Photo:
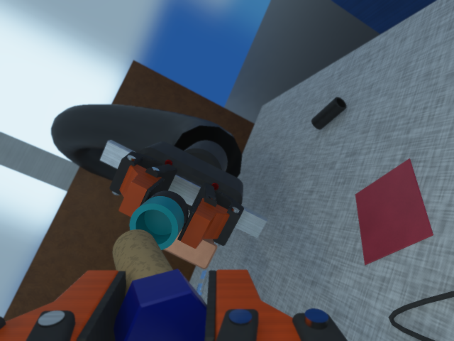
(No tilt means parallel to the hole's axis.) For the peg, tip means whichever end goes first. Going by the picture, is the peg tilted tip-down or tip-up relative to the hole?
tip-down
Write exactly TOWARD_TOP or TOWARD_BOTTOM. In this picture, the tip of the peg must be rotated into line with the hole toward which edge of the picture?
TOWARD_TOP
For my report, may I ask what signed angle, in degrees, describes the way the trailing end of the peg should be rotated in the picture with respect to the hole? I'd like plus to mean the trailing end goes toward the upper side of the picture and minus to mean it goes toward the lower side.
-2°
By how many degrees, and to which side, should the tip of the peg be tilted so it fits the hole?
29° to the right
